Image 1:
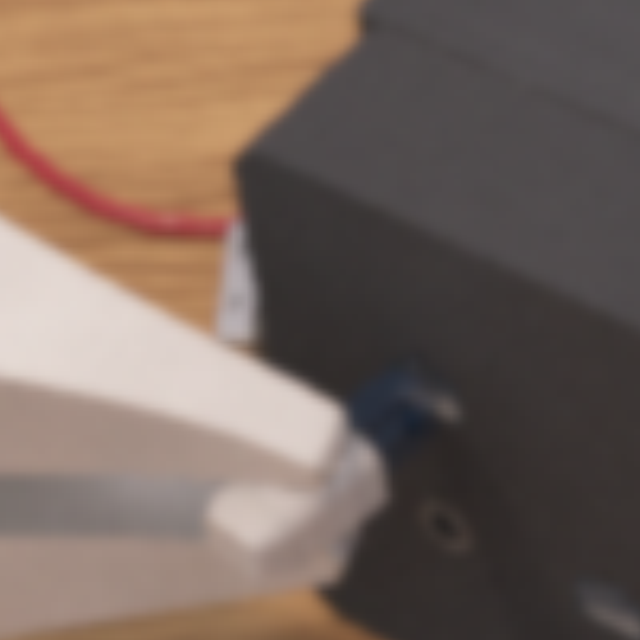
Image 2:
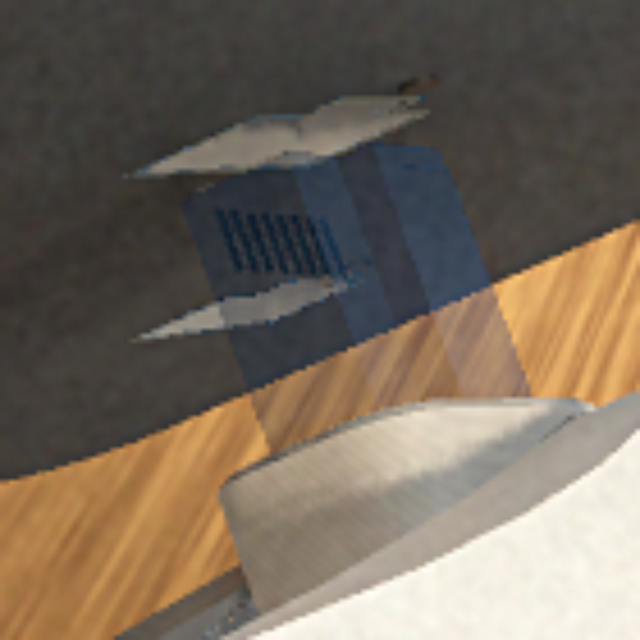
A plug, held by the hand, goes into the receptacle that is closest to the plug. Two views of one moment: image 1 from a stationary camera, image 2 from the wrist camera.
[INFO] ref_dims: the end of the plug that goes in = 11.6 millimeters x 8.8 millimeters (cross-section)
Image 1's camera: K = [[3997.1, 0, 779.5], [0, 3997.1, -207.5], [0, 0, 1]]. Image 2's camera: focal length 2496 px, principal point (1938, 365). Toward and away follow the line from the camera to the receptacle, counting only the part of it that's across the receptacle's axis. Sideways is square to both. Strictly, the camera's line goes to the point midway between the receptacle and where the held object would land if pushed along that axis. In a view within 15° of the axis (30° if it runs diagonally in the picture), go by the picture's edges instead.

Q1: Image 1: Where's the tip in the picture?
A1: (415, 398)
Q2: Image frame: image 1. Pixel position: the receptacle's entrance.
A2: (425, 391)
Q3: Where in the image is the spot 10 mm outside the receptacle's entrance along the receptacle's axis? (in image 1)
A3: (387, 431)
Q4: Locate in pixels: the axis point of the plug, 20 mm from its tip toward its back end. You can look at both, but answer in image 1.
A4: (325, 472)
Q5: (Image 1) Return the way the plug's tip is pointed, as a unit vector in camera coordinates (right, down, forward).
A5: [0.65, -0.50, 0.57]
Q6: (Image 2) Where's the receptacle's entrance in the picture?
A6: (284, 142)
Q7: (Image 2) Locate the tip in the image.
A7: (319, 181)
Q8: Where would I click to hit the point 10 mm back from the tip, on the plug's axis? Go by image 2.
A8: (381, 353)
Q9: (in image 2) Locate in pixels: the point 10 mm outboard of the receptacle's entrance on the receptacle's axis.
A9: (364, 313)
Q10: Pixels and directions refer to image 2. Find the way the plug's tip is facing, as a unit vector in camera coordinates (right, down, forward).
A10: [-0.37, -0.93, 0.05]
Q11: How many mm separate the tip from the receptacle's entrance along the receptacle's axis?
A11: 3 mm
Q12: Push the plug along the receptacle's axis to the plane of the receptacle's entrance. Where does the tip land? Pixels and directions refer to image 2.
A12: (298, 136)
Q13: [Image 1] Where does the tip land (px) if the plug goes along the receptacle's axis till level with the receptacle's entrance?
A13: (425, 387)
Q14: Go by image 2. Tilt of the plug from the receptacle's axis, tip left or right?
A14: Right
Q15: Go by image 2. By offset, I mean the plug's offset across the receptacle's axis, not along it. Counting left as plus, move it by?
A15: 1 mm
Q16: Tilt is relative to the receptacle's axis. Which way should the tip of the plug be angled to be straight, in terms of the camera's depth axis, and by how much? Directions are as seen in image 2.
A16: Toward the camera, 6.0°
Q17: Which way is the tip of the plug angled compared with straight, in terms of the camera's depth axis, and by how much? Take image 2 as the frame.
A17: Away from the camera, 6.0°
